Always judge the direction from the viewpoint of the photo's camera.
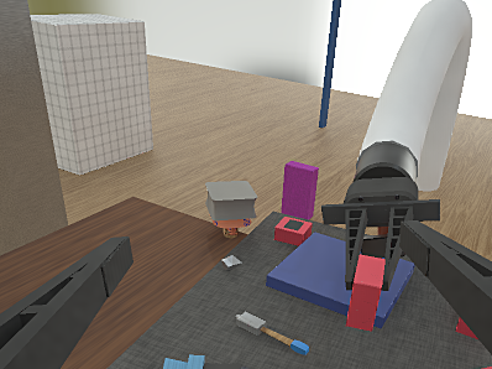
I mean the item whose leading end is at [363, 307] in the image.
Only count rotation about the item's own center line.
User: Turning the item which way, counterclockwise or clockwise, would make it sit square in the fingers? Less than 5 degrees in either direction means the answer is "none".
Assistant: Counterclockwise
